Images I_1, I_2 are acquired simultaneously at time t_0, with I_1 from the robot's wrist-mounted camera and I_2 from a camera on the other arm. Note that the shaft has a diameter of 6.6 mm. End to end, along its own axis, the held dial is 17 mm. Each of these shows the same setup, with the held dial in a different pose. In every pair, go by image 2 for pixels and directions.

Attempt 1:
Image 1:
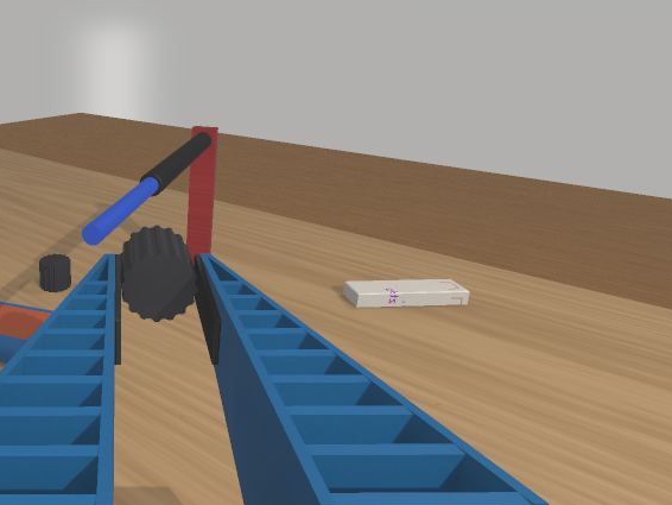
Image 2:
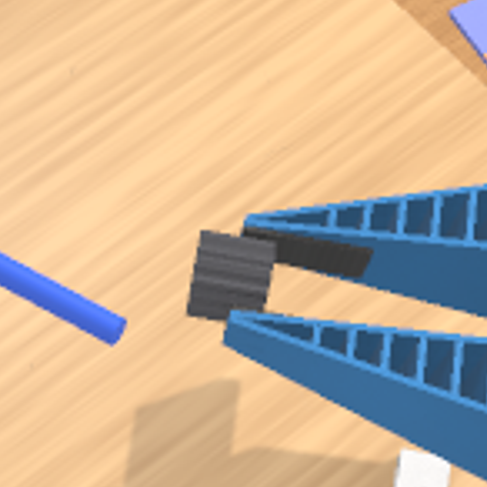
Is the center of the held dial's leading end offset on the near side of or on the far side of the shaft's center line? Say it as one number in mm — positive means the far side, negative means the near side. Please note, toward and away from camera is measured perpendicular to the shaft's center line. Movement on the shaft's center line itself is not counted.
+10.8
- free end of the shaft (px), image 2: (118,332)
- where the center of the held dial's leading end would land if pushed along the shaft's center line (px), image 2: (168,259)
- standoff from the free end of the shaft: 6.5 mm

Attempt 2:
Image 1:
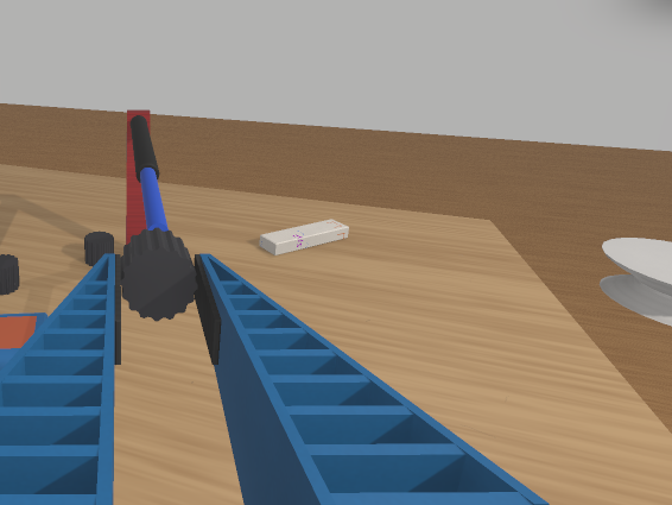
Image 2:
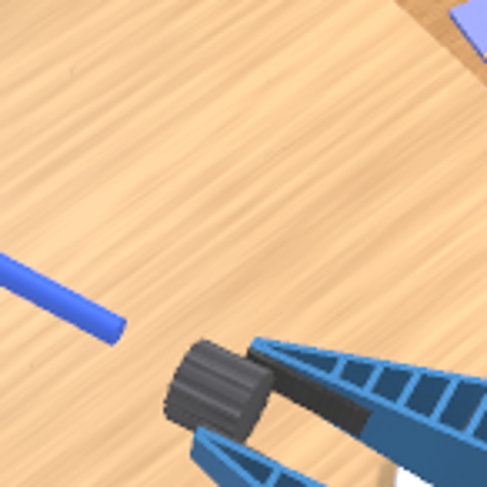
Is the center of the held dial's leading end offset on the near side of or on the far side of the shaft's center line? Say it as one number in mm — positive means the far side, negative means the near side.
-0.9
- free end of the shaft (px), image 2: (118,332)
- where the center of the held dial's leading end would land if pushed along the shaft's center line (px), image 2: (113,340)
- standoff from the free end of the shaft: 18.2 mm

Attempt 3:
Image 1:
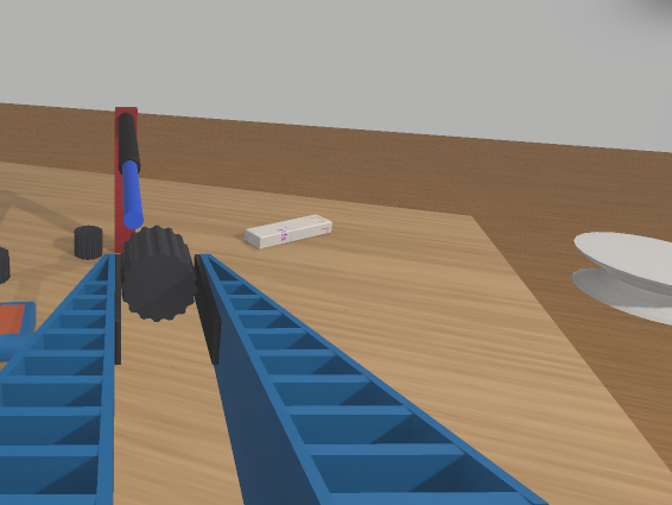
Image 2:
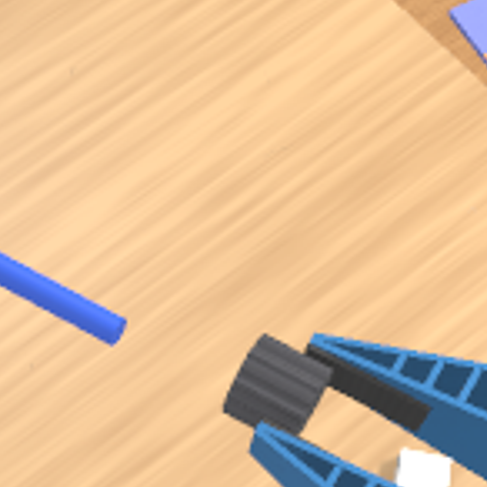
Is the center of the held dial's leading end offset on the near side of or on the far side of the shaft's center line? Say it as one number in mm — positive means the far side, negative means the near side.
+1.1
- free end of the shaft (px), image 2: (118,332)
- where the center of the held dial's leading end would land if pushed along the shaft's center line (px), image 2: (130,312)
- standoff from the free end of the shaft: 28.6 mm

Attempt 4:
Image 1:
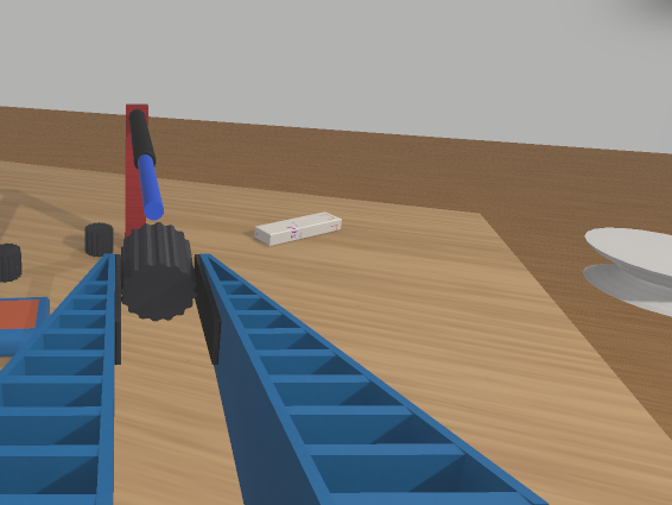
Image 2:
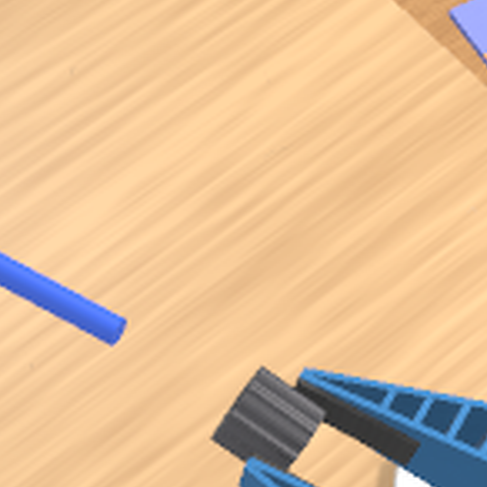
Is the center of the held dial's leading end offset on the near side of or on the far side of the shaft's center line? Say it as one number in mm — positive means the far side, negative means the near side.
-1.1
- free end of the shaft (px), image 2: (118,332)
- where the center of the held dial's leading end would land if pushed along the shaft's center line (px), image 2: (115,337)
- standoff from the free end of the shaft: 30.5 mm

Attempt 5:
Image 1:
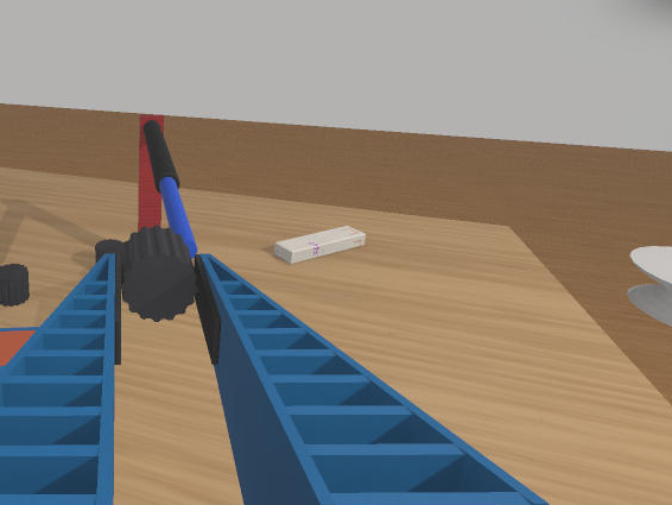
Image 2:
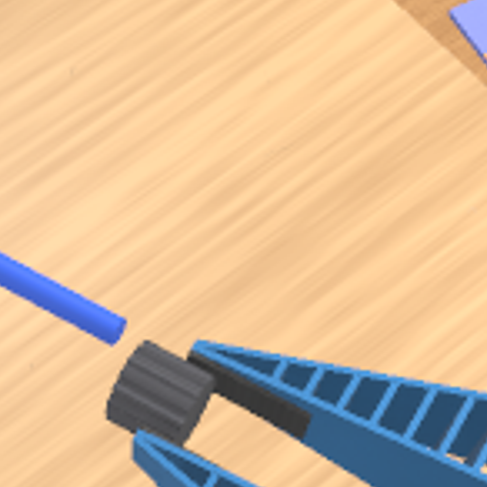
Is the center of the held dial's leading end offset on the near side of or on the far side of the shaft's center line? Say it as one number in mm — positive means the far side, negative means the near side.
-5.9
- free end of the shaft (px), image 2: (118,332)
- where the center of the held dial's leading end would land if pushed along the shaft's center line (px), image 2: (95,362)
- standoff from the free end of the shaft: 7.9 mm
